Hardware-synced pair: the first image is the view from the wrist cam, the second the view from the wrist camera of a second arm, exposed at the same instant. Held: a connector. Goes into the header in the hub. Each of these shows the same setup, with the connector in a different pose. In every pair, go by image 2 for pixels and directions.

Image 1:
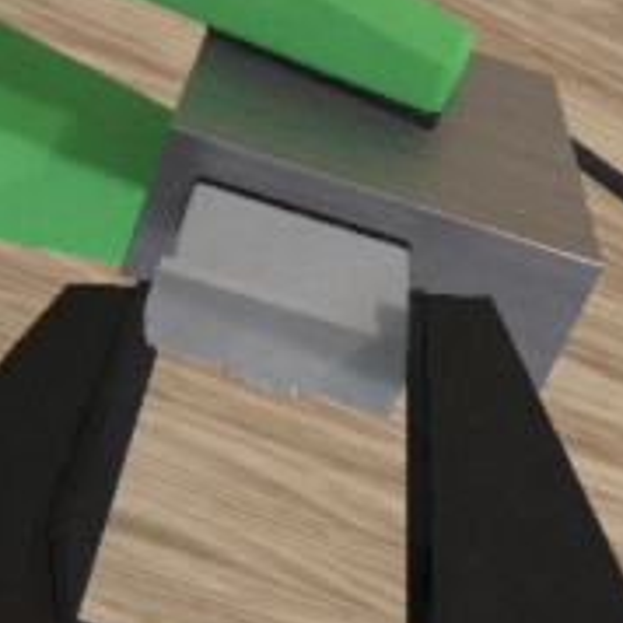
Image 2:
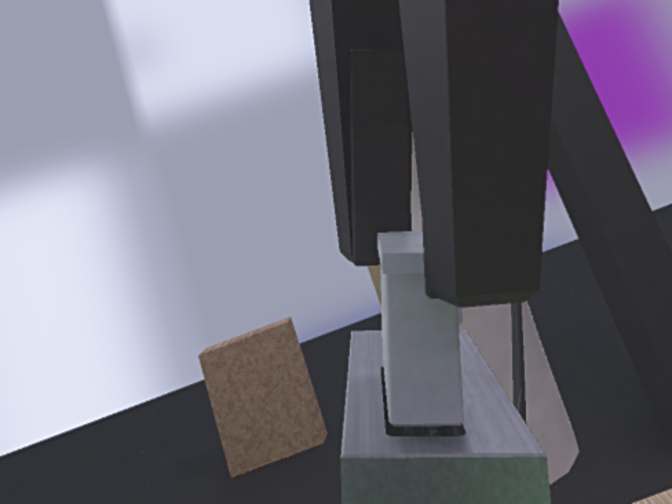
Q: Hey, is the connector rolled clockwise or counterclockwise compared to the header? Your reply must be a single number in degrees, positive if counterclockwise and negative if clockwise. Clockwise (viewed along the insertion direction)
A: 0

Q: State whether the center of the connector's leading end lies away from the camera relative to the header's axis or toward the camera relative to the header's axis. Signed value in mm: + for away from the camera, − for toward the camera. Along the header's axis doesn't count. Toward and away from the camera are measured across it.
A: 0.0

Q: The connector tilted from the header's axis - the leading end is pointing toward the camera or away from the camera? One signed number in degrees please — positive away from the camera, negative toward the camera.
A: 0
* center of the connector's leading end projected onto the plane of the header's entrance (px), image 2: [418, 395]
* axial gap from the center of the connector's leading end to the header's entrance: 0.7 mm

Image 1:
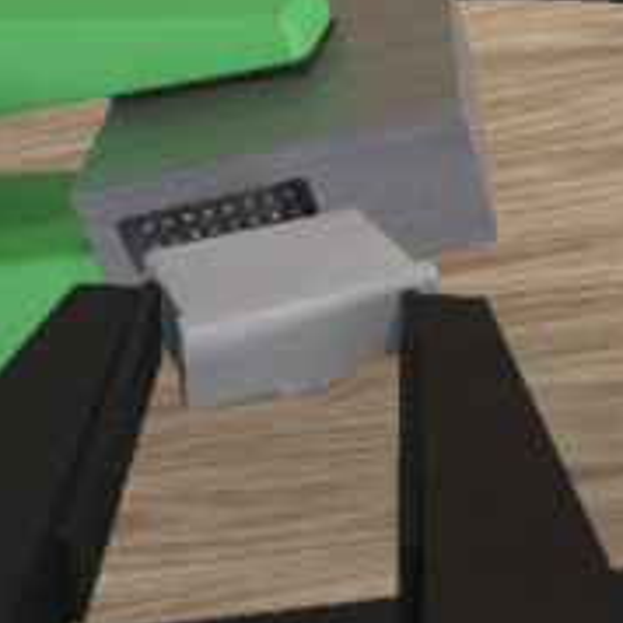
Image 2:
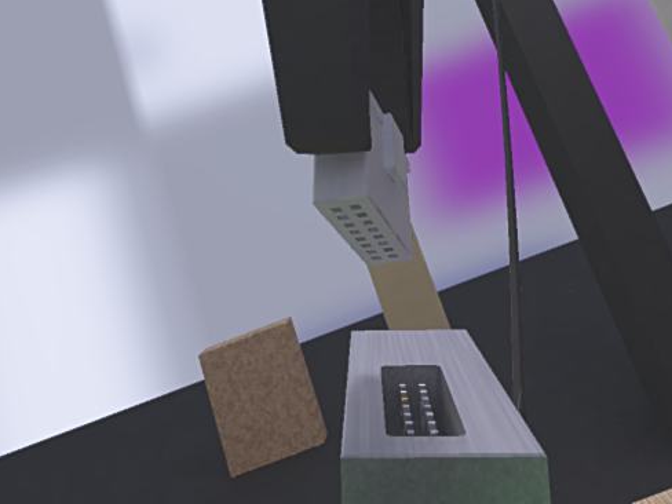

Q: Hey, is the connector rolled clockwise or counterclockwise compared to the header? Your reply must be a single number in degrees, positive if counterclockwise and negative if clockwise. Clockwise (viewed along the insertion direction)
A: -17

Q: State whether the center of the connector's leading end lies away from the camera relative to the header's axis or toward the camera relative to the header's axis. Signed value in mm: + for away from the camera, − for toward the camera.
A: +7.8

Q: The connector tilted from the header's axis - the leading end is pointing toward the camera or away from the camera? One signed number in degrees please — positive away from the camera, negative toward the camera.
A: -27
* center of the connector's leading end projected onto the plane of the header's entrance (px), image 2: [369, 374]
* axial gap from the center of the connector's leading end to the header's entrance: 17.0 mm

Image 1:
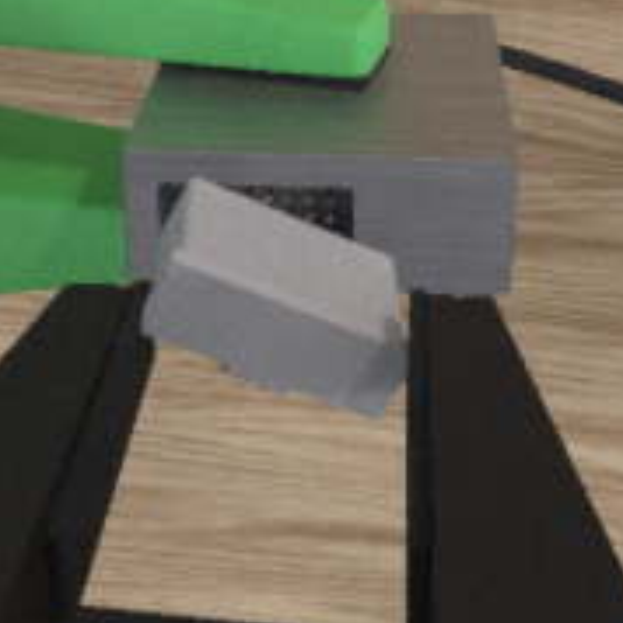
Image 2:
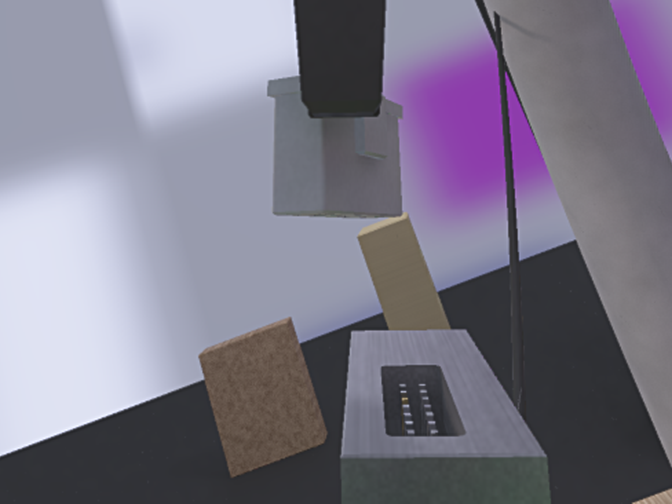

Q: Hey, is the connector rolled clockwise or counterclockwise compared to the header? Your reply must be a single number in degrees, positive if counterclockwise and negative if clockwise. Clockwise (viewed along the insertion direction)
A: -27

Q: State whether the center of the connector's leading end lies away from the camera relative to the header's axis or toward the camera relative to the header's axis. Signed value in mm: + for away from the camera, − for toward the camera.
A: +4.6

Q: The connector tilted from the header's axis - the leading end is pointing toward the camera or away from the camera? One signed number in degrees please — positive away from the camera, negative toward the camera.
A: -6
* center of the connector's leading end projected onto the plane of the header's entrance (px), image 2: [345, 382]
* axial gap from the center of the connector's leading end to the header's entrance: 19.6 mm

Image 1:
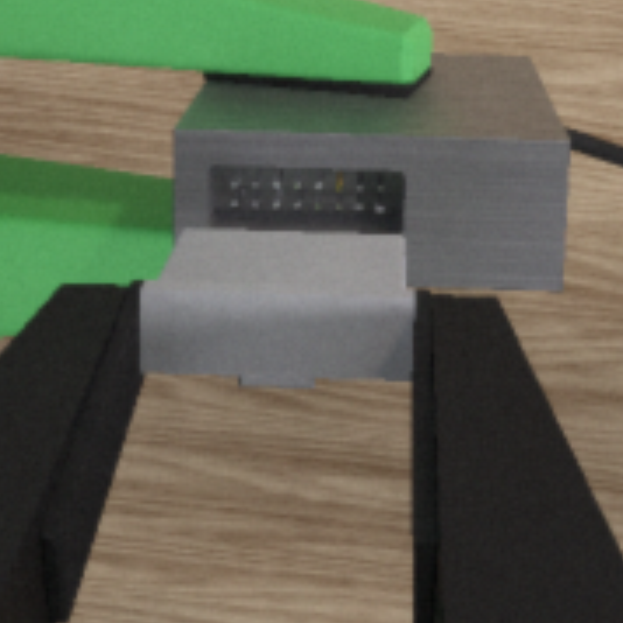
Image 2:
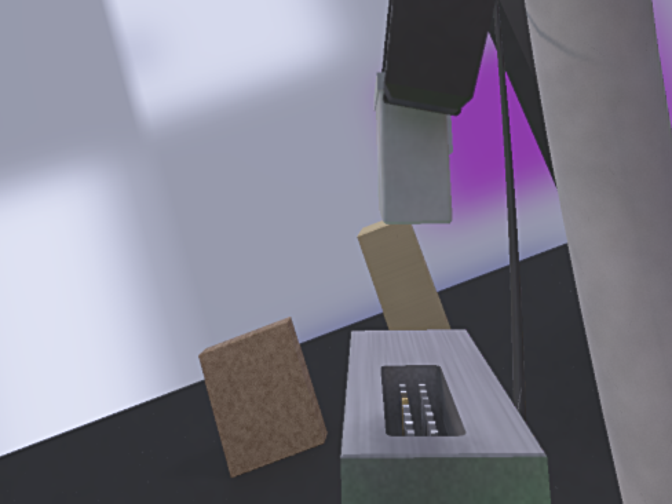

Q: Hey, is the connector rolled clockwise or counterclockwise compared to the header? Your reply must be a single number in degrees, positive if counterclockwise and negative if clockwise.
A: 0

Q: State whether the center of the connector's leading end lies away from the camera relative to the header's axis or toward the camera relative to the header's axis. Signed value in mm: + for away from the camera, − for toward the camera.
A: 0.0

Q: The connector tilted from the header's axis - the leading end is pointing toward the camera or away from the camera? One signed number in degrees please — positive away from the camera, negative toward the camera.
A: 0
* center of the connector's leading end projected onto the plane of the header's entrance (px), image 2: [417, 395]
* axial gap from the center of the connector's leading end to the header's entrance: 19.7 mm

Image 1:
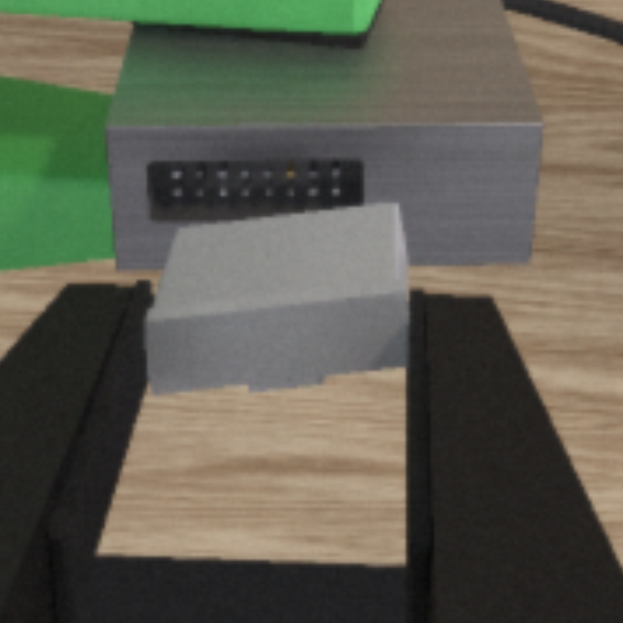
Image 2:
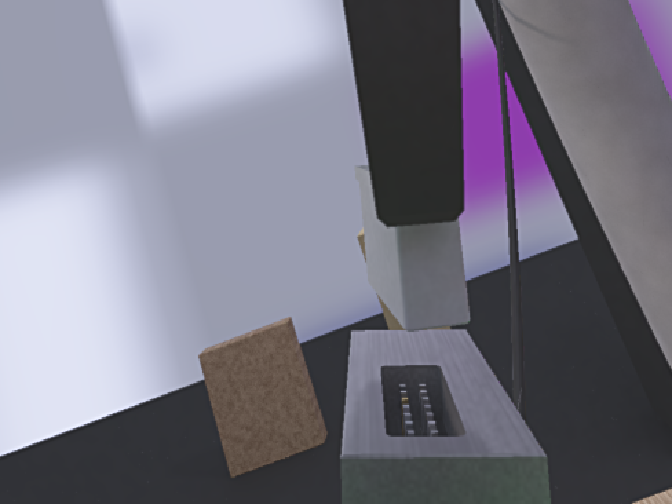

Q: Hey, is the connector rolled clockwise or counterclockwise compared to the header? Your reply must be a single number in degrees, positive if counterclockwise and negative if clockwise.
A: +10

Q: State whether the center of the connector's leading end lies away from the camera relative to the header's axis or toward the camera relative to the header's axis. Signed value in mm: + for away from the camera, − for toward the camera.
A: +4.0

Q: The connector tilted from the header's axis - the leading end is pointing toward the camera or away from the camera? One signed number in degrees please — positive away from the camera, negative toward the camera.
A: +5
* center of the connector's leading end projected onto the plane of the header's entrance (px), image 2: [416, 384]
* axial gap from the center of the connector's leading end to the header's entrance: 9.4 mm
